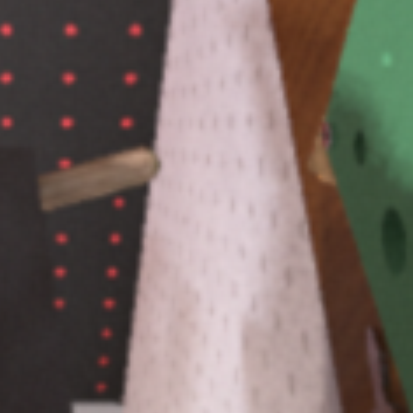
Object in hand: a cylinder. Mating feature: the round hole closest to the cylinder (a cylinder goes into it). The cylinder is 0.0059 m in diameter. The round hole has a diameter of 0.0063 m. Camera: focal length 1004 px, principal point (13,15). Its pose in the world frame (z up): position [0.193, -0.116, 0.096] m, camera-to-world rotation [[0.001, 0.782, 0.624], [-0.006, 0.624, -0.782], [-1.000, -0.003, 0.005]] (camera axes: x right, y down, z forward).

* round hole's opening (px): (359,148)
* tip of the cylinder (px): (159,160)
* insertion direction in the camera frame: [1.00, 0.00, -0.01]
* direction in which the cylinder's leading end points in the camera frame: [0.96, -0.28, -0.03]
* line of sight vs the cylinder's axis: 86.2 degrees
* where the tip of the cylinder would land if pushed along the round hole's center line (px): (361,161)
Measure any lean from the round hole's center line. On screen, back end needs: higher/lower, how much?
Higher, 15.8°
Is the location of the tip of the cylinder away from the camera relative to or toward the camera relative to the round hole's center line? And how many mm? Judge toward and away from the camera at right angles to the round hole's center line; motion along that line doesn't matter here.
toward, 0.6 mm
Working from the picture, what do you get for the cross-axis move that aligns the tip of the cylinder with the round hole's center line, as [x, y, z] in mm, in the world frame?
[-1.1, -2.0, 0.0]
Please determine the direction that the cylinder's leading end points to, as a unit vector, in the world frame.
[-0.23, -0.15, -0.96]
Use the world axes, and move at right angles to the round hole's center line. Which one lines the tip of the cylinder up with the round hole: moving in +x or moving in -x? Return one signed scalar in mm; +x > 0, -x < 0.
-1.1
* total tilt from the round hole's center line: 16.2 degrees
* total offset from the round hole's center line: 2.3 mm
